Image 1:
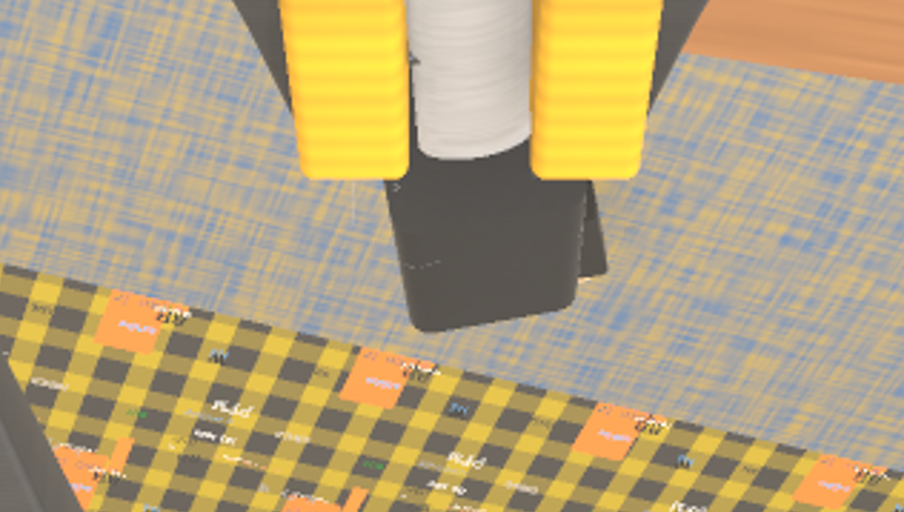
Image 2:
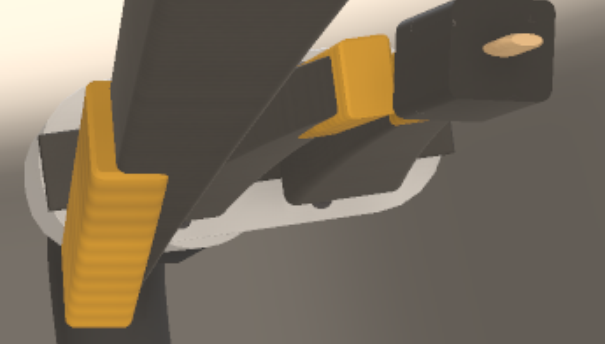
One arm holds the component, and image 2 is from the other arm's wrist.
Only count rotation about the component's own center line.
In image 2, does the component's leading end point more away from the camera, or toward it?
Toward
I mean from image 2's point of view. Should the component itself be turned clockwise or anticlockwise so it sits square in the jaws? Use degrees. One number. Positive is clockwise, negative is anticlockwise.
-10
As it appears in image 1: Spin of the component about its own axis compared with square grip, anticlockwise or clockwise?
Anticlockwise
